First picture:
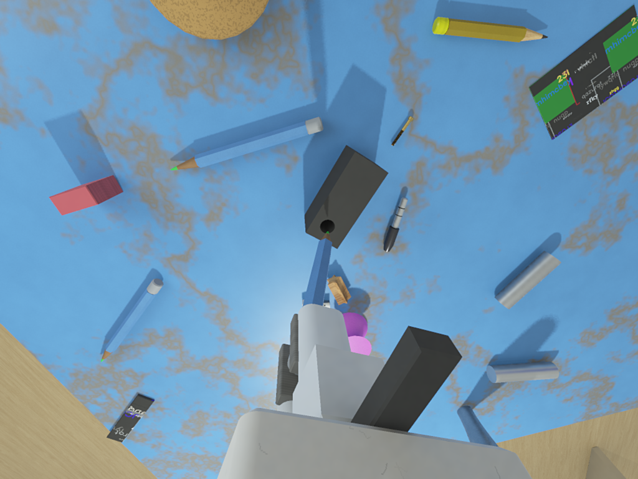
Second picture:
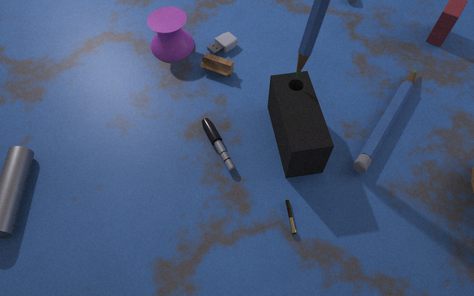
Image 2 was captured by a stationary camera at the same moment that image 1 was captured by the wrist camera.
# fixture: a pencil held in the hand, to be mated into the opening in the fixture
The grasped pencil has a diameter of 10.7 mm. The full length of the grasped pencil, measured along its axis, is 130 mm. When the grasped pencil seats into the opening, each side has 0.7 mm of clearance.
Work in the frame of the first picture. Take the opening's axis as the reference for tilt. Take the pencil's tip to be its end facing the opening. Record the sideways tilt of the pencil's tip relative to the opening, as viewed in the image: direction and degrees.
Right, 9.8°
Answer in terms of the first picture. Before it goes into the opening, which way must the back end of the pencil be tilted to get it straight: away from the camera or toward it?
The back end must be tilted 2.7° away from the camera.
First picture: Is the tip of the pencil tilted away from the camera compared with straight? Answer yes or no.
yes
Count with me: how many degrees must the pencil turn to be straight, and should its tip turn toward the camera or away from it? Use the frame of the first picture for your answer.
2.7 degrees, toward the camera.
